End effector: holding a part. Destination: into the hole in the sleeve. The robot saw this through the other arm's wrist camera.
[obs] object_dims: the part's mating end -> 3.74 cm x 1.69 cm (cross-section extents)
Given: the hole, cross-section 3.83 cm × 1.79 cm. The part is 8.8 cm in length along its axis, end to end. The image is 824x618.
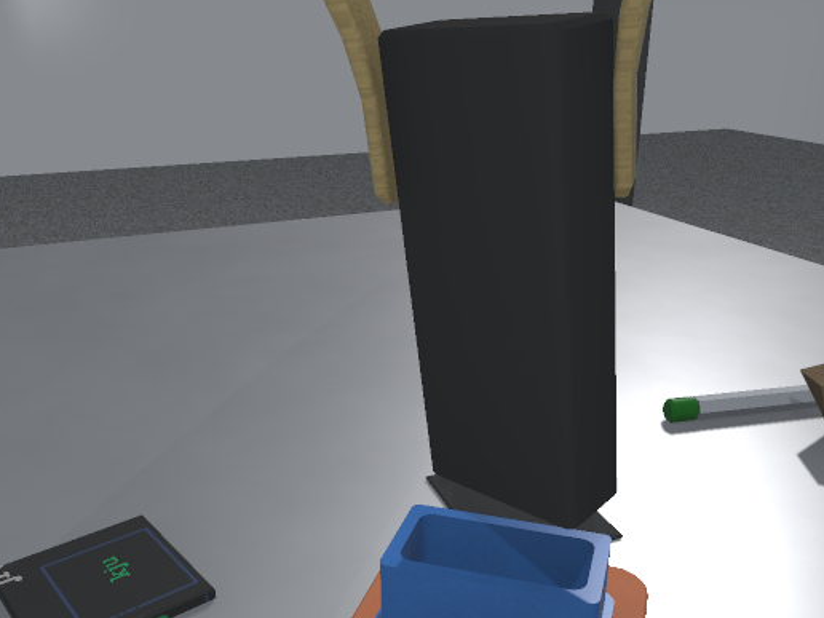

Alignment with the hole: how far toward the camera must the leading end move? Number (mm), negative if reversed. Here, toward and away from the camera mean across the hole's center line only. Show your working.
Leading end at (521, 483), hole at (498, 549)
Gap along the axis ≈ 12.6 mm
Pushed straight in, it lands at (518, 534)
Its miss has a component of 15.9 px away from the camera
Scale that way ≈ 2.73 px/mm
Offset = 15.9 / 2.73 = 5.8 mm
=> 5.8
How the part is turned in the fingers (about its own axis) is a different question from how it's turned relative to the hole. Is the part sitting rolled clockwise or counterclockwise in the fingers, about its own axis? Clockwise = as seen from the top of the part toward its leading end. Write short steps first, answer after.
Across its leading end, its midline runs from (458, 458) to (593, 512)
Square in the fingers, that would run from (440, 477) to (607, 490)
So it's rolled about 27° clockwise
=> Clockwise
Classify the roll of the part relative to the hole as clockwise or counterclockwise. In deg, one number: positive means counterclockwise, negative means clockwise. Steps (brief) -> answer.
Across its leading end, its midline runs from (458, 458) to (593, 512)
Matched to the hole, that would run from (440, 477) to (607, 490)
So it's rolled about 27° clockwise
=> -27
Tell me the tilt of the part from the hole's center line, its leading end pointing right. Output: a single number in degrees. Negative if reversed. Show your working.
Leading end at (521, 483)
50 mm back along its center line: (505, 251)
If it were straight, that would be at (534, 246)
The difference has a component of 29.0 px left
At about 5.56 px/mm, that's 29.0 / 5.56 = 5.2 mm
Its top leans asin(5.2 / 50) = 6° that way, so its leading end points right
=> 6
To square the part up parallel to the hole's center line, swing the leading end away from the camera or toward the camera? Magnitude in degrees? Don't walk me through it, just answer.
Toward, 3°
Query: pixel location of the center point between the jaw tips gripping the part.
(503, 195)
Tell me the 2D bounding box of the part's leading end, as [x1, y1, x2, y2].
[435, 444, 614, 531]
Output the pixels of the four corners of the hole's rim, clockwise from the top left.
(422, 512), (596, 541), (585, 592), (396, 558)
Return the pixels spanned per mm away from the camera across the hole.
2.8
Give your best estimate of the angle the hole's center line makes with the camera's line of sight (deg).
55°
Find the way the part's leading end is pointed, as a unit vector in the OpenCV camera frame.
[0.10, 0.88, 0.46]
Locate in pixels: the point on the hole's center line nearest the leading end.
(500, 497)
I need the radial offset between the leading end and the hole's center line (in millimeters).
7.1 mm
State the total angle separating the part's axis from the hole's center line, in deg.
7°
